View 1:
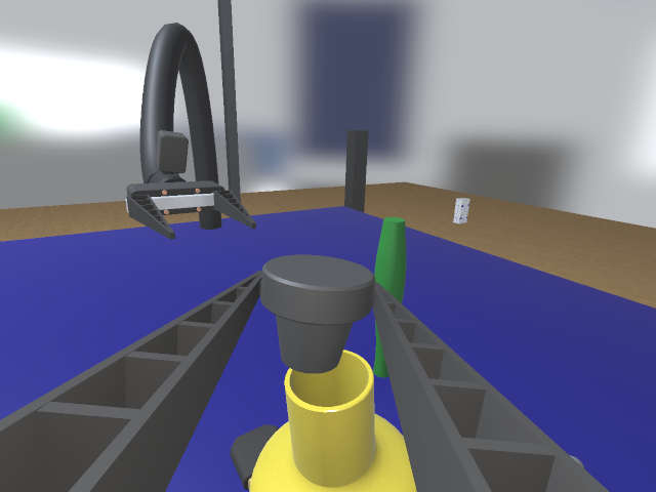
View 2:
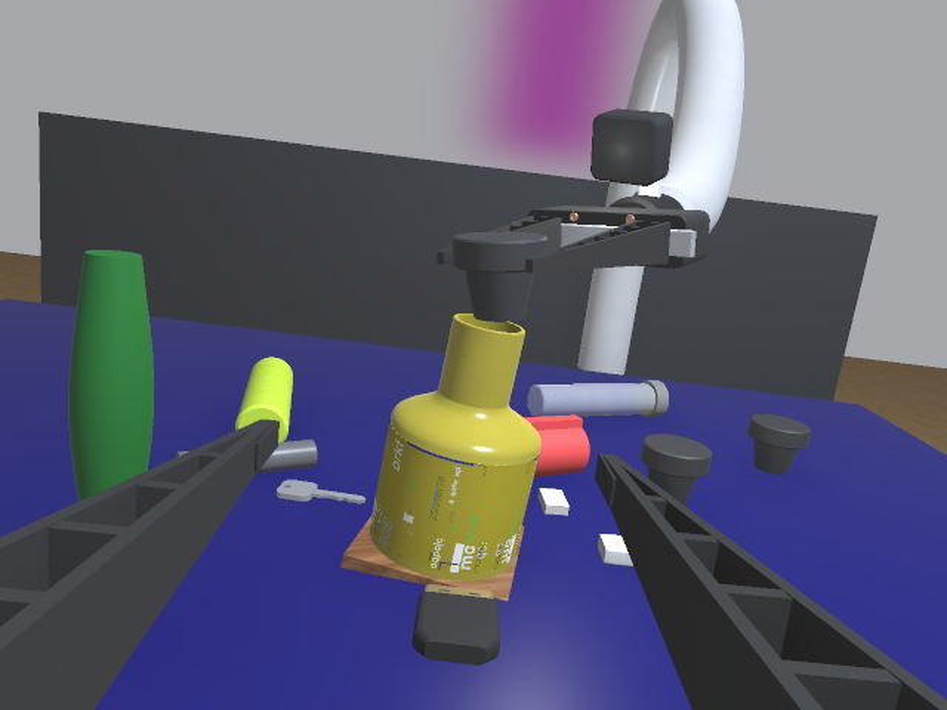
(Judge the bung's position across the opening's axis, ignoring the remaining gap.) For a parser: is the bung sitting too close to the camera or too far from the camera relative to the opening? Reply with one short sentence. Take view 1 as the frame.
It is too far from the camera.
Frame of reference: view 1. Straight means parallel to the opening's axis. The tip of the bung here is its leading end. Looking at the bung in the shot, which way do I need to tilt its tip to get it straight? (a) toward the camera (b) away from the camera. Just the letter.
b
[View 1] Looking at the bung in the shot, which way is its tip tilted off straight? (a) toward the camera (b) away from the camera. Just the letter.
a
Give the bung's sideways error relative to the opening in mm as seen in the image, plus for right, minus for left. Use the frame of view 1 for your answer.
-7 mm
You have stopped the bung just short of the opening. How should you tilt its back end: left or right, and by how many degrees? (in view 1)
Left, 9.8°
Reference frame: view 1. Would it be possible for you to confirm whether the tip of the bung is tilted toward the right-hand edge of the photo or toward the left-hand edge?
It is tilted toward the left-hand edge.
